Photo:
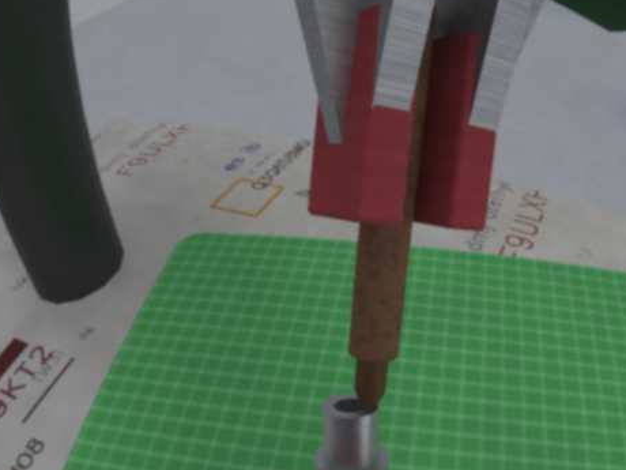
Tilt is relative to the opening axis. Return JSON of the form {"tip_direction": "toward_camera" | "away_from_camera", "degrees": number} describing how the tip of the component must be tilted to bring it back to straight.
{"tip_direction": "away_from_camera", "degrees": 4}
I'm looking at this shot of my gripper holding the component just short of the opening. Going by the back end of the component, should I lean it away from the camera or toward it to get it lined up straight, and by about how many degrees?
Toward the camera, 4°
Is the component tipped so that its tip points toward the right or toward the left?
Its tip points toward the left.
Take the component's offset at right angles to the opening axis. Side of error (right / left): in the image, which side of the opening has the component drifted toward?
Right
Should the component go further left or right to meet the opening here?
left
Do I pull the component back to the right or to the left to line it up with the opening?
left
